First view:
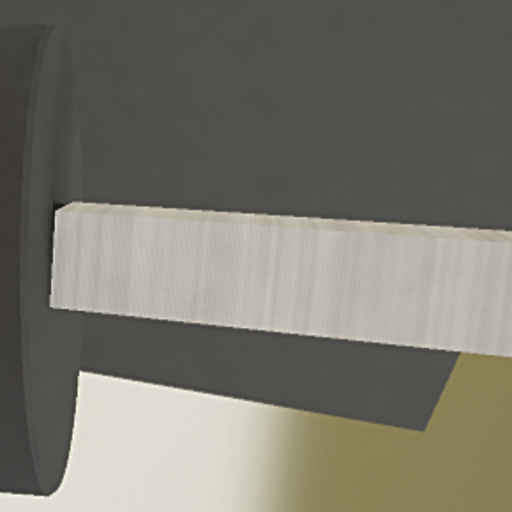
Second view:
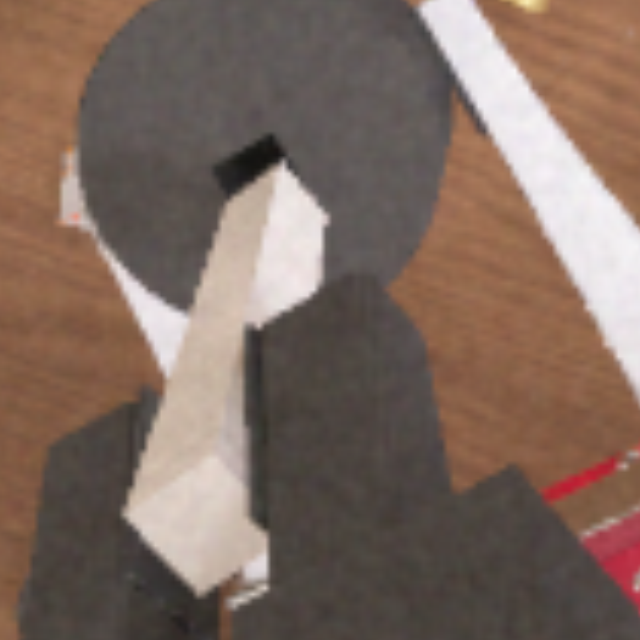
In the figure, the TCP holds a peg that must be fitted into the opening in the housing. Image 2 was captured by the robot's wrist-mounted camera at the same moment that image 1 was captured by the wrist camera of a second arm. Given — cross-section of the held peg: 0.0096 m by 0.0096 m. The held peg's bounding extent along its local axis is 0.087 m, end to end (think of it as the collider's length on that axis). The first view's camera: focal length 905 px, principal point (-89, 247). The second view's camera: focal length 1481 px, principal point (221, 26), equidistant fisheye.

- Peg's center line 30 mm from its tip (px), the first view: (389, 280)
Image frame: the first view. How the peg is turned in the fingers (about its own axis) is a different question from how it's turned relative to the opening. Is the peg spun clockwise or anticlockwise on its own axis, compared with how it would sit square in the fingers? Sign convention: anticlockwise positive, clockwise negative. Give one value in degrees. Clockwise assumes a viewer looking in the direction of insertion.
5
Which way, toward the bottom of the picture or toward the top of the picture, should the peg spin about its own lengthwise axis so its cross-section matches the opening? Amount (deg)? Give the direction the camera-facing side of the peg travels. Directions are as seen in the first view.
Up, 8°
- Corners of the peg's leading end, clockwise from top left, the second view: (226, 203), (281, 161), (325, 215), (271, 256)
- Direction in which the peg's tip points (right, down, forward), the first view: [-0.94, -0.08, 0.34]
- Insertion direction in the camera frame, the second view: [0.20, -0.16, 0.97]
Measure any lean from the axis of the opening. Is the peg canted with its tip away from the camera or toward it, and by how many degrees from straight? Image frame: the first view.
Tip away from the camera, 4°
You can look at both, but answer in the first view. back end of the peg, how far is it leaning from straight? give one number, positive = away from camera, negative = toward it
-4°
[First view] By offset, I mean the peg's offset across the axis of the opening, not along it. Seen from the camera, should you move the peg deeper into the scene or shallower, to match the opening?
Deeper
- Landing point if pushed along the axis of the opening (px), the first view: (53, 252)
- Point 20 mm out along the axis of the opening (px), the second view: (231, 224)
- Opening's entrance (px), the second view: (260, 182)
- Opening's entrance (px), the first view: (58, 250)
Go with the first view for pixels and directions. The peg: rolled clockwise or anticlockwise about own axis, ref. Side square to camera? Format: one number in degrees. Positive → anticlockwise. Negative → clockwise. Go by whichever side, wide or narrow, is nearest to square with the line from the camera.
9
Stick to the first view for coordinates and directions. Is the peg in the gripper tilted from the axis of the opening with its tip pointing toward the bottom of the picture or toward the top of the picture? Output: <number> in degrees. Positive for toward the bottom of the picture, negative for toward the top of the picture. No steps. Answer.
-5
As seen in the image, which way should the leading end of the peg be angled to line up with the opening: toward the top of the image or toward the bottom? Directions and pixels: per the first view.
bottom
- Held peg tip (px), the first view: (62, 252)
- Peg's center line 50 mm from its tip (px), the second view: (245, 352)
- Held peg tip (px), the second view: (275, 209)
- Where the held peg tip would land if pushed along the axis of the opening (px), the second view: (277, 207)
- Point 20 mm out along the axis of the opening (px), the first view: (257, 251)
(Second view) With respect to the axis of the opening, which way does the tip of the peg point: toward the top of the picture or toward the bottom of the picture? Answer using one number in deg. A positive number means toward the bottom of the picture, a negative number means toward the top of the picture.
-1
